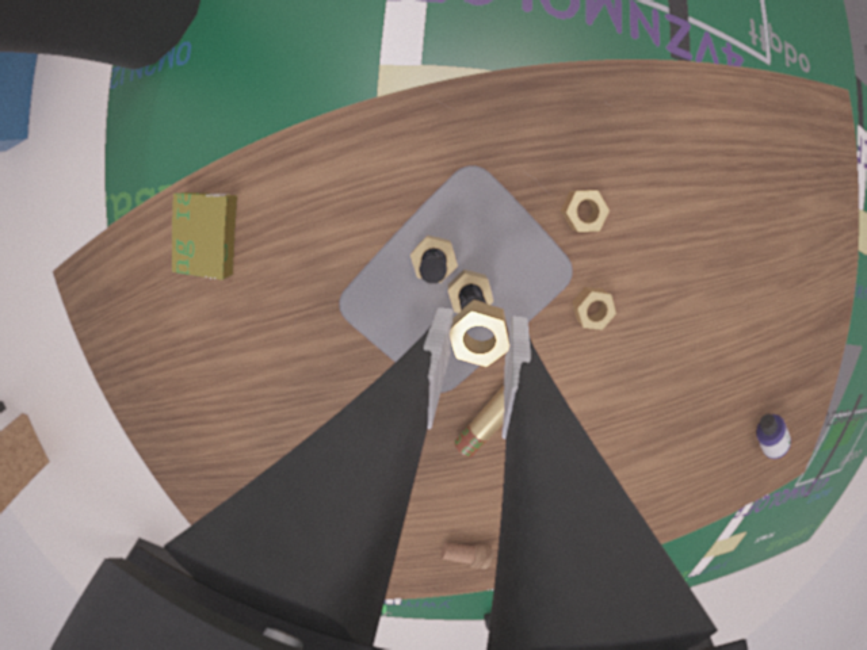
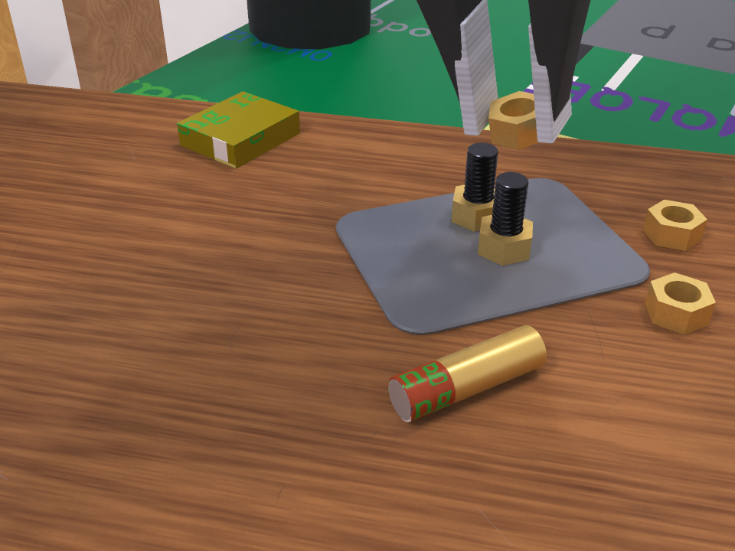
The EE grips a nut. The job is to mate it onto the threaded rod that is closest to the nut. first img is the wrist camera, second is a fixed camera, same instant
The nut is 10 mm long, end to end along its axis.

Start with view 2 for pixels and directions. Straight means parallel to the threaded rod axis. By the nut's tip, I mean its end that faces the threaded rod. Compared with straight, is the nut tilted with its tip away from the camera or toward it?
It's tilted with its tip away from the camera.

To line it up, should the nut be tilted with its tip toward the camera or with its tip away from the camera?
Tilt it 5° with its tip toward the camera.

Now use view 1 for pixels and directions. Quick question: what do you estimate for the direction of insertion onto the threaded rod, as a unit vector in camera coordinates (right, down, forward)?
[0.00, -0.38, 0.93]

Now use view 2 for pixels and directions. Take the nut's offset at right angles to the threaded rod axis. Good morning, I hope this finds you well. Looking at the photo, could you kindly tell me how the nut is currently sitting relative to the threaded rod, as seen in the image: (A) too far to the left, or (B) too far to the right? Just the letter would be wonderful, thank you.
B

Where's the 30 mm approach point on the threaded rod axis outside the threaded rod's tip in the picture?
[521, 102]

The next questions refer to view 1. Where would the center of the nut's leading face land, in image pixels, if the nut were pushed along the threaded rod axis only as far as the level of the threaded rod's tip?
[476, 310]

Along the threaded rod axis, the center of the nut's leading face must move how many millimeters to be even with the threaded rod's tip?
18.7 mm

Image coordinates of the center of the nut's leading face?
[481, 326]

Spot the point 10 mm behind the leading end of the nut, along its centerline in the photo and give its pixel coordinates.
[479, 339]

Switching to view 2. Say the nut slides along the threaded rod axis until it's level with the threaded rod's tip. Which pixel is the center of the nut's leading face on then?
[514, 180]

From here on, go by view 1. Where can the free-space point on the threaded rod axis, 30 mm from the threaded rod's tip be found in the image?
[481, 337]

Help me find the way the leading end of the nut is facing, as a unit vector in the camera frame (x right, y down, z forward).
[0.16, -0.49, 0.86]

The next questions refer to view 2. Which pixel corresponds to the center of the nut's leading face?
[520, 133]

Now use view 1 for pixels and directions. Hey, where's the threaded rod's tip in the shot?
[474, 309]

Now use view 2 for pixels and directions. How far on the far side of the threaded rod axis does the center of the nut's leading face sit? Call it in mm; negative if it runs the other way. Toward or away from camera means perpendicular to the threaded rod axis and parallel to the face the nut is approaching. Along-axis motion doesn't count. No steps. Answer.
-0.3

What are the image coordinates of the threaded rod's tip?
[512, 179]
